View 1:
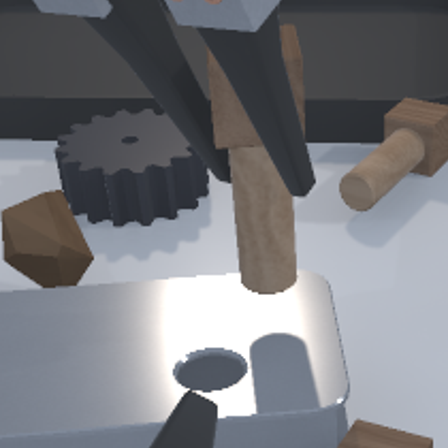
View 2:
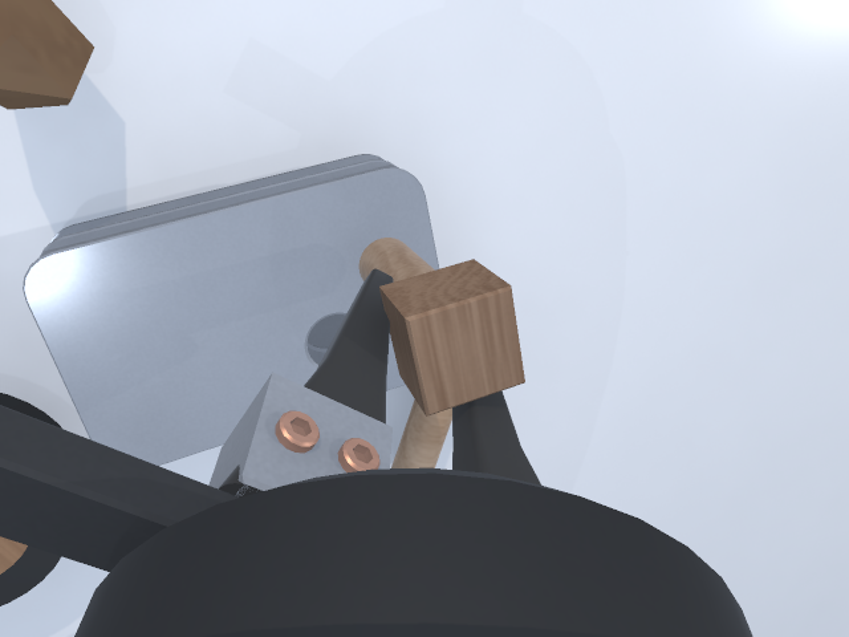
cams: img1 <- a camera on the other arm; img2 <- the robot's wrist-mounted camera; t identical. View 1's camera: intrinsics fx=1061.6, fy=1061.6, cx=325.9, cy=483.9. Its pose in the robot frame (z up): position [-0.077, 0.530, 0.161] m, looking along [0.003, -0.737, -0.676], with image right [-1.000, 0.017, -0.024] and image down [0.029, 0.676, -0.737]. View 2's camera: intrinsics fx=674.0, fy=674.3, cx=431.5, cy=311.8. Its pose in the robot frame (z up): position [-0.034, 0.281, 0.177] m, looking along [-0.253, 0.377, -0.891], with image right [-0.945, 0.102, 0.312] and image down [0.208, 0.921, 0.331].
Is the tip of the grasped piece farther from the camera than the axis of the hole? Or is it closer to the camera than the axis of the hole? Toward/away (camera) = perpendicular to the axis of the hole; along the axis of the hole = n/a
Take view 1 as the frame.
farther
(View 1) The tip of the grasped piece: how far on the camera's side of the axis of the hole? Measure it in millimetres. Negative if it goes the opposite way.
-18.9
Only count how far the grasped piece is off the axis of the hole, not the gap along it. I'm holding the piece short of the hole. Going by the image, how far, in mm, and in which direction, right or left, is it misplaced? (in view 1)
14.3 mm, right
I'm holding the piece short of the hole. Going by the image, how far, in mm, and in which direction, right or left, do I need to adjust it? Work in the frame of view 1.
14.3 mm, left
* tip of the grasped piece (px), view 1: (268, 281)
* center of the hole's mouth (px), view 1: (210, 369)
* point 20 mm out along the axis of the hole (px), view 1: (200, 288)
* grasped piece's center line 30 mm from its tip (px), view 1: (259, 152)
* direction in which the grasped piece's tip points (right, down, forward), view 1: [0.02, 0.74, 0.68]
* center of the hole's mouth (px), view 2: (337, 343)
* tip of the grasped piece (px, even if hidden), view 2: (385, 264)
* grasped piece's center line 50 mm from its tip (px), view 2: (465, 349)
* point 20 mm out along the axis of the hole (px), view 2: (355, 378)
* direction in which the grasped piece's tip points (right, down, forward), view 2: [-0.31, -0.33, 0.89]
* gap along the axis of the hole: 8.7 mm
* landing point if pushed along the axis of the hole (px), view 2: (376, 254)
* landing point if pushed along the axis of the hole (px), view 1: (271, 314)
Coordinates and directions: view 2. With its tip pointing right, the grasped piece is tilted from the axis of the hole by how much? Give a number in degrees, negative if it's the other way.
0
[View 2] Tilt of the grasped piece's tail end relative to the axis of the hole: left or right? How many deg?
0 degrees
